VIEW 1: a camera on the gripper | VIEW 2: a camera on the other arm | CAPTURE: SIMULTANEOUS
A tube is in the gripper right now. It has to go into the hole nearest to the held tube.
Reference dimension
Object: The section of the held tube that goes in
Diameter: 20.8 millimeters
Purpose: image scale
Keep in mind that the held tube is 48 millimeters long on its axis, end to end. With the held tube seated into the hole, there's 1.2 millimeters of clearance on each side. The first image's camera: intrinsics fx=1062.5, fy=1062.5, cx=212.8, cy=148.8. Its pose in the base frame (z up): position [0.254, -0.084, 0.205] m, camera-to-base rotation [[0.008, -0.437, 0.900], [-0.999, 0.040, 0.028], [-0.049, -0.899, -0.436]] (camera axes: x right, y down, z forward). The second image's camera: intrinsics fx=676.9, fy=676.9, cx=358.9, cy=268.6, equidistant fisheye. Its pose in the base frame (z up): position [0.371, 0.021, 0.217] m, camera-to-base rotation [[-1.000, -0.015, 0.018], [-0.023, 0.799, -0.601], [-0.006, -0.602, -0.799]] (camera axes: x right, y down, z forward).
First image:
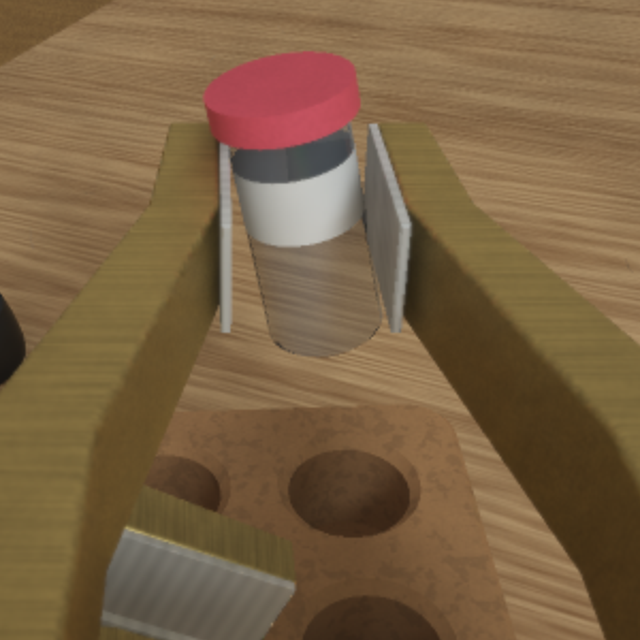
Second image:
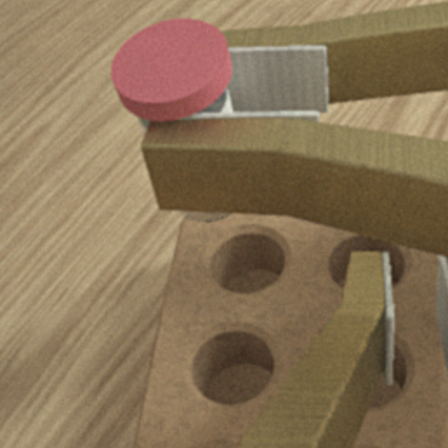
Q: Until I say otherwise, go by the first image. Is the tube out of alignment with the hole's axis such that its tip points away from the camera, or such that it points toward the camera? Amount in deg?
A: Away, 1 deg
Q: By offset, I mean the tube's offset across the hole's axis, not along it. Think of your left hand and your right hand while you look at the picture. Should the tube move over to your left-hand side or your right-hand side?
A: It should move over to the right-hand side.
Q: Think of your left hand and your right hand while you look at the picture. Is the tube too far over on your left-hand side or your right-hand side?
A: It's too far over on the left-hand side.
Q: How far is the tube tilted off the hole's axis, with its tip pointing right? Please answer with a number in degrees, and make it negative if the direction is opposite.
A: 9
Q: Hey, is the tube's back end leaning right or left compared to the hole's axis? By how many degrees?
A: Left, 9 deg
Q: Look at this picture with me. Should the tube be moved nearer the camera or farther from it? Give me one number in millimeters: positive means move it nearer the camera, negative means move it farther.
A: +4.2 mm
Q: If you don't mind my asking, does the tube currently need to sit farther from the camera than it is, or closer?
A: closer
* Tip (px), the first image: x=325, y=324
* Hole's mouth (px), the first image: x=348, y=483
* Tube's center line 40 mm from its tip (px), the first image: x=287, y=128
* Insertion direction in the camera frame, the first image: [0.05, 0.90, 0.44]
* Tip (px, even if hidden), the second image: x=210, y=190
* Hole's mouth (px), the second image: x=246, y=258
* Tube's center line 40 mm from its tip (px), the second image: x=176, y=85
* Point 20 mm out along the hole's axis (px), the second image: x=237, y=214
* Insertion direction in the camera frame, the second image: [0.01, 0.60, 0.80]
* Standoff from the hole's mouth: 33.5 mm
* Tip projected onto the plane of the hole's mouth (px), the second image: x=230, y=268
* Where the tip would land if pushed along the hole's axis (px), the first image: x=326, y=467
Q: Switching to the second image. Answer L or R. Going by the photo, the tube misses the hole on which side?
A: L
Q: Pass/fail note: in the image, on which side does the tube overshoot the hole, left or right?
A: Left
